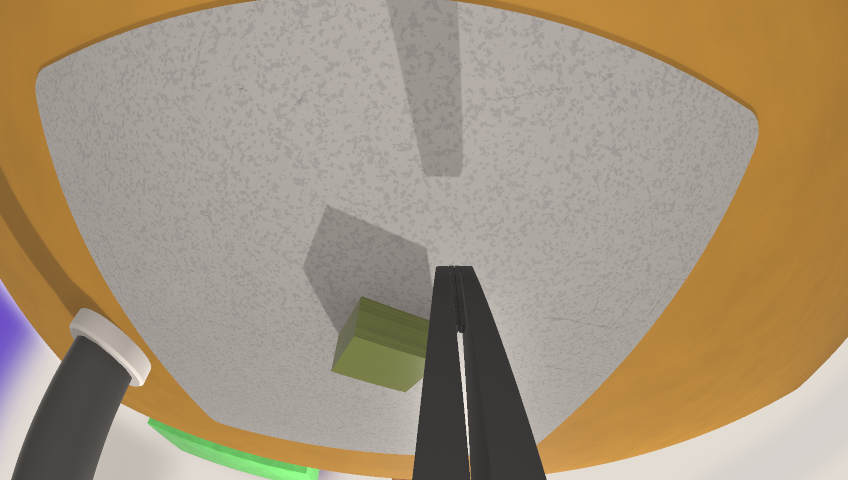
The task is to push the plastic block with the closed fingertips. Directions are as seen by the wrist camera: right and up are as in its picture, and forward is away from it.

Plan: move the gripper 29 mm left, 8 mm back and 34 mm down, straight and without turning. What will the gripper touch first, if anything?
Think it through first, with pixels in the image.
Path of the gripper's tip: [453, 270] to [368, 370]
Height above the table: 14 mm to 41 mm
Nothing is in the way.
Answer: Nothing

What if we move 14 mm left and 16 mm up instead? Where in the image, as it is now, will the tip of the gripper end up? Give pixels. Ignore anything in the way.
[412, 224]

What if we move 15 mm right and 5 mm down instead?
[494, 284]

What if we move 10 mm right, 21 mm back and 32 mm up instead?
[494, 166]
